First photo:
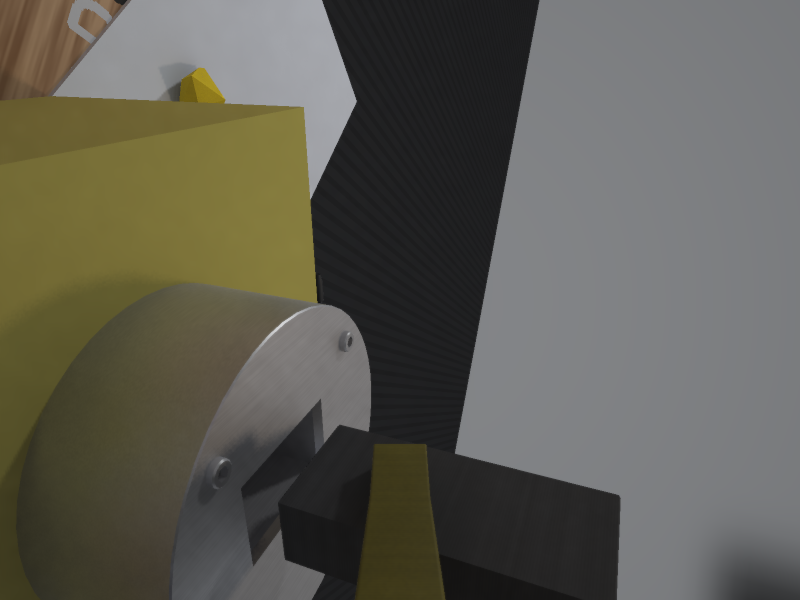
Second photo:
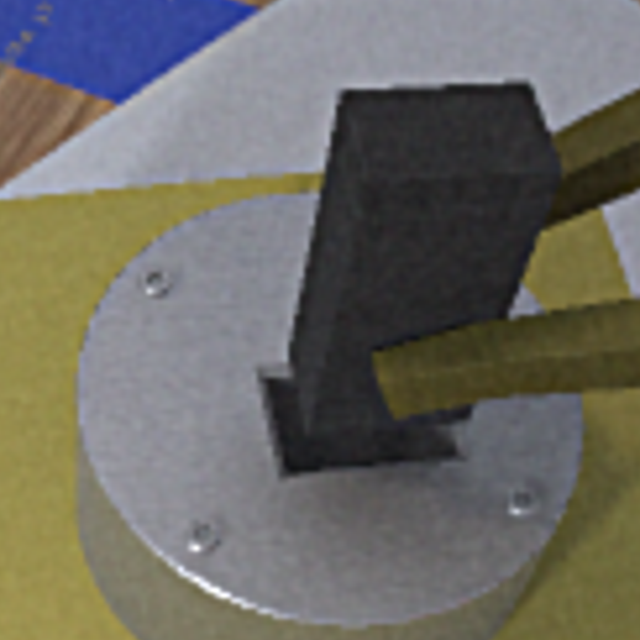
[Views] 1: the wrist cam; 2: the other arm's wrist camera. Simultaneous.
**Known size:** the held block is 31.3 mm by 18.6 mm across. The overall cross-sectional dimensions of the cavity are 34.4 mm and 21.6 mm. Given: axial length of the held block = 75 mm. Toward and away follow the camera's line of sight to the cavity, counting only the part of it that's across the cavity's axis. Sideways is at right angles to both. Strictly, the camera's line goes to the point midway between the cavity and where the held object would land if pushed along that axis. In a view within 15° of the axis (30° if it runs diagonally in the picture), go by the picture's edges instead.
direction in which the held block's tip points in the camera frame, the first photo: [-0.93, -0.15, 0.33]

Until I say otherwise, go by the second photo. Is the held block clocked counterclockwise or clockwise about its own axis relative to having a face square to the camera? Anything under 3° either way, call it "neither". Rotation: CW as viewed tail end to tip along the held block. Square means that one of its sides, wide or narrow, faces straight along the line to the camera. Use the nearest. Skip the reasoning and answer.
counterclockwise

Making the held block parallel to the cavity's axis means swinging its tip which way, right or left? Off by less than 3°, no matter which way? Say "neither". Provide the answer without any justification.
neither
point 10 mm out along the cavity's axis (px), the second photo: [372, 383]
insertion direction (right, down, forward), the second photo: [-0.03, 0.43, 0.90]

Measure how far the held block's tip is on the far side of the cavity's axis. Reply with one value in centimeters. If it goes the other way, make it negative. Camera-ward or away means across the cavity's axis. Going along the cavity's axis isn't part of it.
0.06
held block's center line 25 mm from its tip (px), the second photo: [399, 312]
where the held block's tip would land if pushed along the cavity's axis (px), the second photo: [370, 411]
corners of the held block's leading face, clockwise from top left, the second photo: [289, 357], [443, 344], [464, 421], [307, 436]
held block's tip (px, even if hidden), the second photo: [377, 389]
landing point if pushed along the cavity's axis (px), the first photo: [286, 479]
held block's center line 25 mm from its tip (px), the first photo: [401, 513]
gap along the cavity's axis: 0.78 cm
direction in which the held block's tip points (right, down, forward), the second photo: [-0.03, 0.43, 0.90]
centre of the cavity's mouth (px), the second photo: [364, 411]
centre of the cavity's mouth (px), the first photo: [289, 476]
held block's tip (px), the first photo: [312, 487]
